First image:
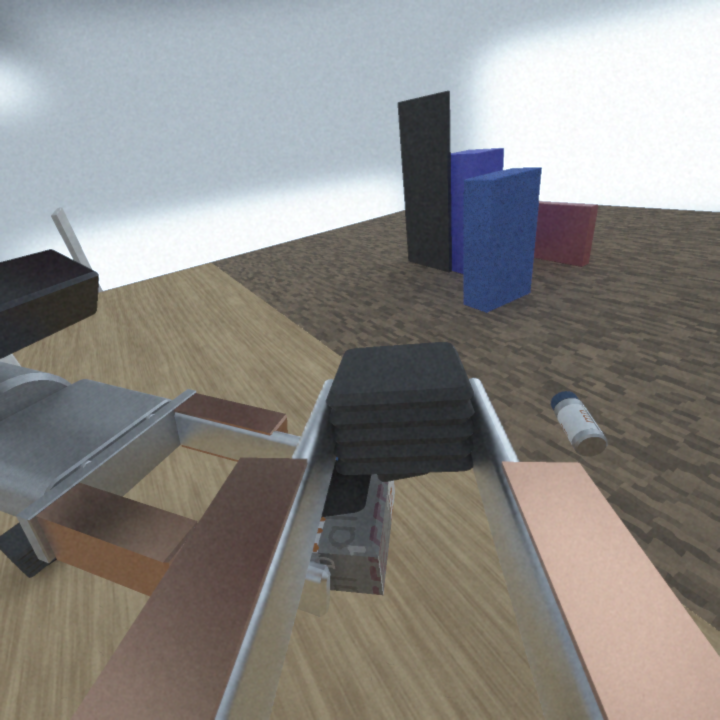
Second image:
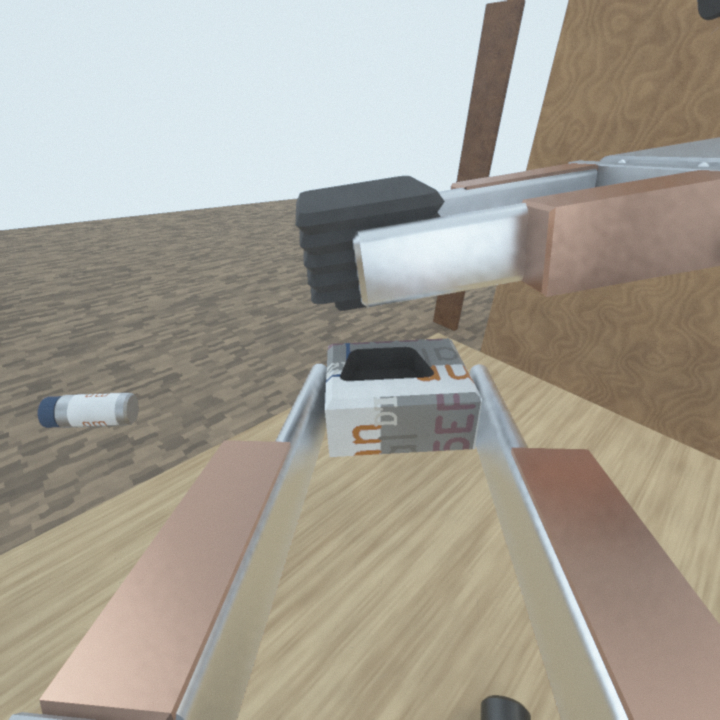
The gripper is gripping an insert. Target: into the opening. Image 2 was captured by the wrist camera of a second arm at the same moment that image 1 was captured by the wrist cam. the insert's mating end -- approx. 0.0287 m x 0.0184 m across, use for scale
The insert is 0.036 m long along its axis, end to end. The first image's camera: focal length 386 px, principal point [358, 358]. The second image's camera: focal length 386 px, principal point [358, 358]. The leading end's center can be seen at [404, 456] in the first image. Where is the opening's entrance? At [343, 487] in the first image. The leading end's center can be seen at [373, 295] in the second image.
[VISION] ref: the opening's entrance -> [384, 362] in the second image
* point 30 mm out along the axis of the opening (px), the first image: [332, 422]
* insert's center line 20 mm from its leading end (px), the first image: [400, 407]
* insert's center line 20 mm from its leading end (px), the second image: [366, 241]
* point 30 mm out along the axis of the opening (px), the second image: [385, 275]
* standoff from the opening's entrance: 14 mm
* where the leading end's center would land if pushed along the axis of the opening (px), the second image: [373, 329]
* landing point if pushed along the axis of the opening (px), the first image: [407, 486]
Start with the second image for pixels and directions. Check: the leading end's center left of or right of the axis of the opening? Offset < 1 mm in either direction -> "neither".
left
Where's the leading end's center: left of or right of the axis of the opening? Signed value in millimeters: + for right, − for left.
-4
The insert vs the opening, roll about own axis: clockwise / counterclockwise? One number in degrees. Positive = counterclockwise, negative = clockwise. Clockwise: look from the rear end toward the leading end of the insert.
+4.7
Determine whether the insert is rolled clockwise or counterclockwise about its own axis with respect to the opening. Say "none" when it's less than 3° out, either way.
counterclockwise
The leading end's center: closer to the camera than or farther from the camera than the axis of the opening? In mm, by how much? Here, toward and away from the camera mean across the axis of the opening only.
24 mm farther
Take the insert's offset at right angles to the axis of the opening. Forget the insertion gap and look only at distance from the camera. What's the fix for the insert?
Move it toward the camera.
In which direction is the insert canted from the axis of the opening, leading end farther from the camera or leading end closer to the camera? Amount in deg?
1.4° farther
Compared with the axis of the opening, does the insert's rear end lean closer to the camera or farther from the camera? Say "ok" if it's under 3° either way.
ok
